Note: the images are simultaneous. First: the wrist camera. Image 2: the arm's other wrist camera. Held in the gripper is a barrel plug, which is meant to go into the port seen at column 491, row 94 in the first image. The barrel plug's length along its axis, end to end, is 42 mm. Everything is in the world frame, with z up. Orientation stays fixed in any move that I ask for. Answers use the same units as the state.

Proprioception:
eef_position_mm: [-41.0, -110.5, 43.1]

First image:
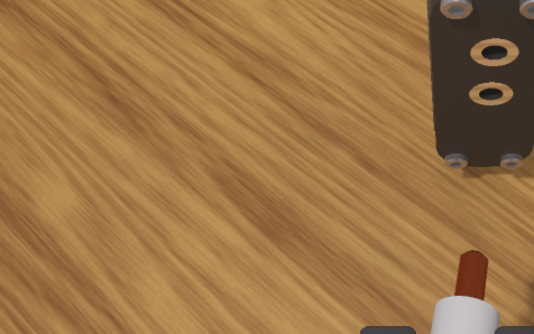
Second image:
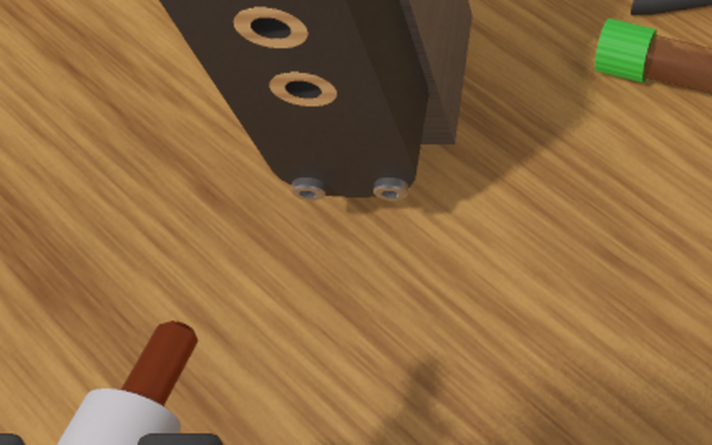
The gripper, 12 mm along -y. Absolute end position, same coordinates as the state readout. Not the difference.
[-41.0, -122.5, 43.1]
